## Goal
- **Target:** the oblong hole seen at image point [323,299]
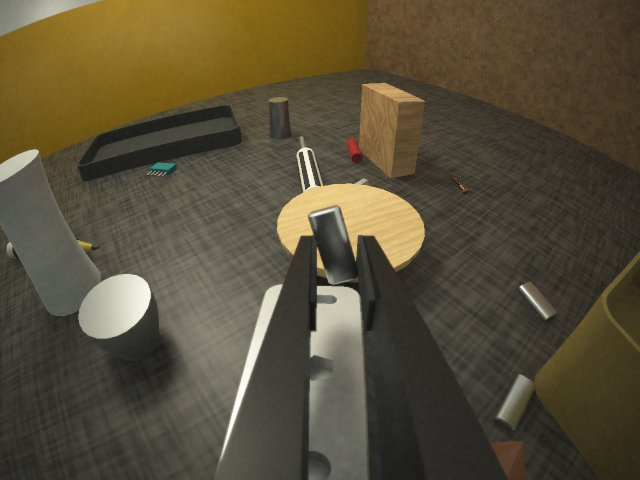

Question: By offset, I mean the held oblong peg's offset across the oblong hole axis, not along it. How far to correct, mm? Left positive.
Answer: 8.6 mm
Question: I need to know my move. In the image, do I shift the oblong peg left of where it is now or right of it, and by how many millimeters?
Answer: Left of it, 8.6 mm
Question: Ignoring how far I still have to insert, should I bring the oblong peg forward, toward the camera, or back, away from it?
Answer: I should bring it back.
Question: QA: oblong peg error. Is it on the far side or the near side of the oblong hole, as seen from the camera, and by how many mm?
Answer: Near side, 14.5 mm
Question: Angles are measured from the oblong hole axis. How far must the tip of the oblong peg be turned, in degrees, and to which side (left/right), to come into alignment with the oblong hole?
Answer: 17.3 degrees, left
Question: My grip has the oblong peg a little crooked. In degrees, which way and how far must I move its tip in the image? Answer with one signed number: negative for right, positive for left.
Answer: 17.3°
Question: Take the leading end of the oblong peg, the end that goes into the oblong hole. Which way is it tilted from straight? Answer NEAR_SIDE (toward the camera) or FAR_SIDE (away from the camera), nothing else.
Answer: NEAR_SIDE
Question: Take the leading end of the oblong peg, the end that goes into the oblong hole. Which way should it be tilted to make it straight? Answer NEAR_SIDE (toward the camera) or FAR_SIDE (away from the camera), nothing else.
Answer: FAR_SIDE
